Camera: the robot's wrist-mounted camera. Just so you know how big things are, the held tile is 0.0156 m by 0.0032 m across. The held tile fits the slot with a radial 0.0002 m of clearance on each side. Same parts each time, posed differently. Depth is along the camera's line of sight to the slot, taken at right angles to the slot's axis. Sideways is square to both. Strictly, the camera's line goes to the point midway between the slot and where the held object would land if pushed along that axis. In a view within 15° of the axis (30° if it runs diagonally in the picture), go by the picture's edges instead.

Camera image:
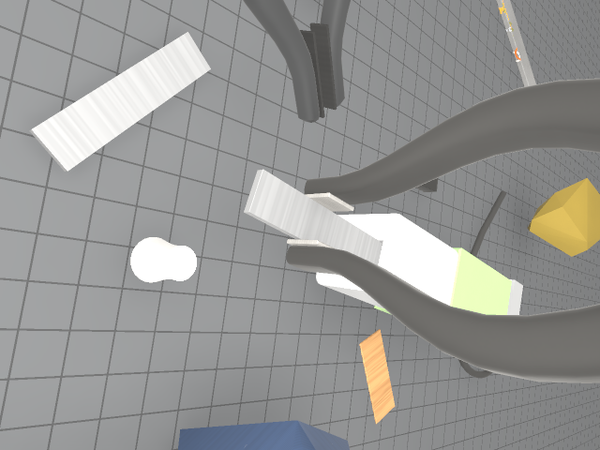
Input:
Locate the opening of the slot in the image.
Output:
[375, 257]

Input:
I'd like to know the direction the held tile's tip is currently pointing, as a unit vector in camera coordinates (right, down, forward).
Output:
[0.68, 0.37, 0.63]

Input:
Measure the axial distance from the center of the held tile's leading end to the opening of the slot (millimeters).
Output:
4.0 mm

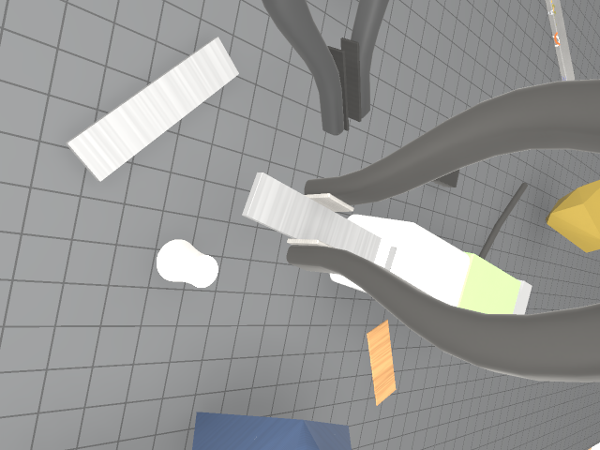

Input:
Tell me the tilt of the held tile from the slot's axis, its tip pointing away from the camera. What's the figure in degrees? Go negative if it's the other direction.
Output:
-1

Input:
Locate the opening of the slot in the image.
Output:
[388, 263]

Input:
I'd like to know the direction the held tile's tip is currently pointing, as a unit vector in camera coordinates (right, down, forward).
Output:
[0.69, 0.34, 0.64]

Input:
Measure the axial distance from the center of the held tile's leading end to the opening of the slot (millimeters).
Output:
14.6 mm

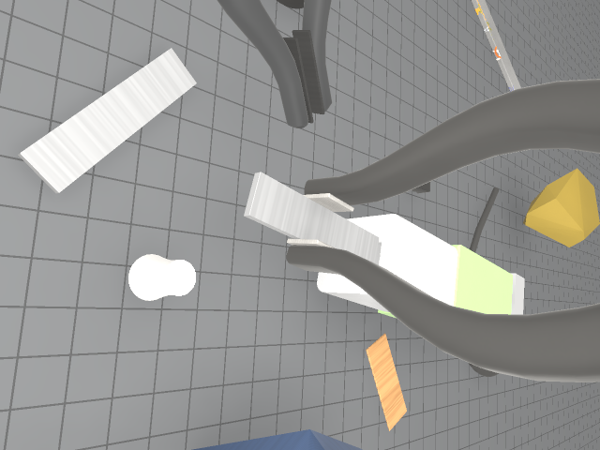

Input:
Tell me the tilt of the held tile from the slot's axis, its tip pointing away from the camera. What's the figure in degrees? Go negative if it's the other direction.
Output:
0

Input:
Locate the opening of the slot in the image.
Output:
[375, 259]

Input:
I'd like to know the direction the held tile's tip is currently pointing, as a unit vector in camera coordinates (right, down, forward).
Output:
[0.69, 0.34, 0.64]

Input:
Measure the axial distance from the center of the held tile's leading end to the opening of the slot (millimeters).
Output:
3.1 mm

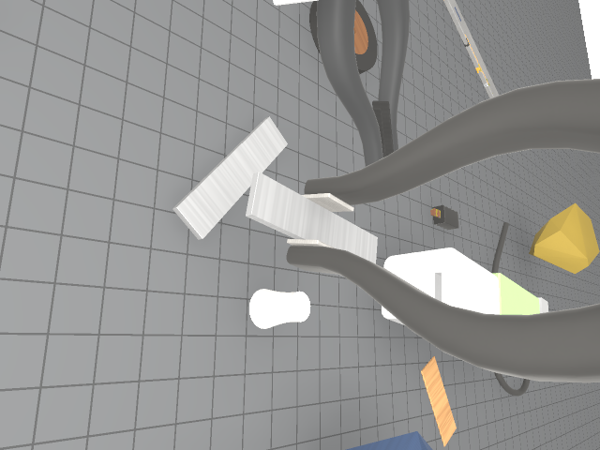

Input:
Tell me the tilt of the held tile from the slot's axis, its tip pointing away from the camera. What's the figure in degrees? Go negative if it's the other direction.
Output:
0

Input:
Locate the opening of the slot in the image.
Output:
[437, 287]

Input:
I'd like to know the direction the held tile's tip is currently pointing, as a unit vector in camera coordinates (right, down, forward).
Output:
[0.69, 0.34, 0.64]

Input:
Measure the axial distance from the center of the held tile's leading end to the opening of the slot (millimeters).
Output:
55.0 mm

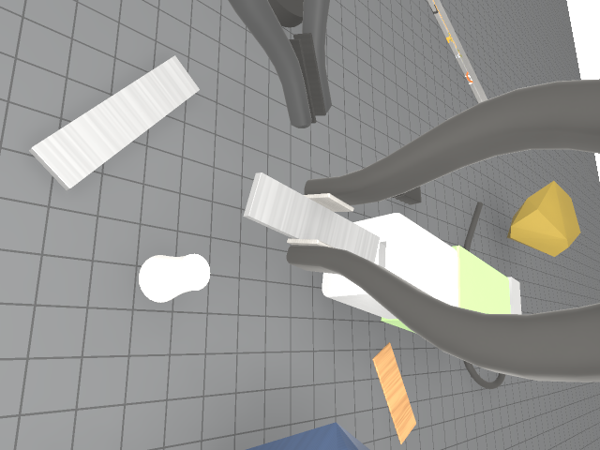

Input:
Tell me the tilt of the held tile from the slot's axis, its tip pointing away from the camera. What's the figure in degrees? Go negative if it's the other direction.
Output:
0

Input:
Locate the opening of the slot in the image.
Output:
[380, 258]

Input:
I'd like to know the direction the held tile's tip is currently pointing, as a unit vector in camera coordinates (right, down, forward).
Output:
[0.69, 0.33, 0.64]

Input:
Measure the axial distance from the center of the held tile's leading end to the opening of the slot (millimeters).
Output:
5.5 mm

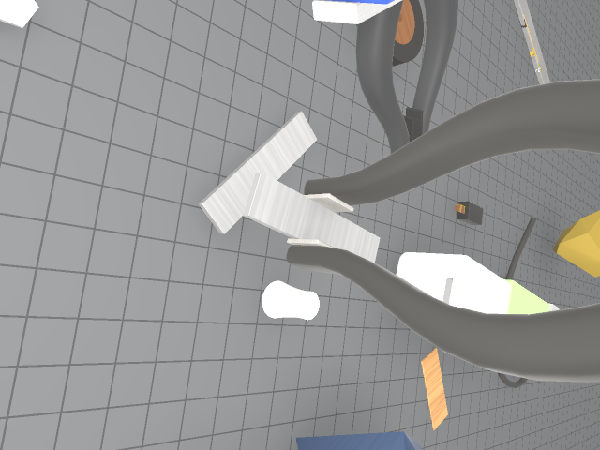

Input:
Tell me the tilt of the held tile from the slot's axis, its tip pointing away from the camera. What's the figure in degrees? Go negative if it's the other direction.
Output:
0

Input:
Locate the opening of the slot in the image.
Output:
[446, 291]

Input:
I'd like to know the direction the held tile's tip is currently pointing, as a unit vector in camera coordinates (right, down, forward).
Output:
[0.69, 0.34, 0.64]

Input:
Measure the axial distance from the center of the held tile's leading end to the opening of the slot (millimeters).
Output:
65.0 mm

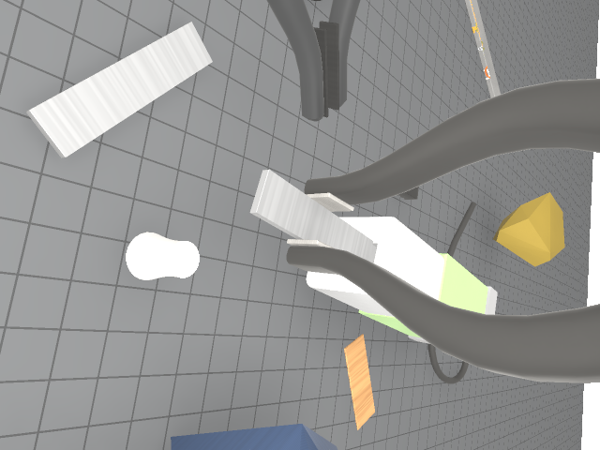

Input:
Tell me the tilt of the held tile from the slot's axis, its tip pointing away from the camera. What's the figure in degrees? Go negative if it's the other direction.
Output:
0

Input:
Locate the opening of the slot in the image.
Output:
[369, 259]

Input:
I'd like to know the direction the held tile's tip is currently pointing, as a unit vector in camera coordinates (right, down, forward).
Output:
[0.62, 0.37, 0.70]

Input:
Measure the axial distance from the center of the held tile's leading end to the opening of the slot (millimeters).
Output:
2.4 mm
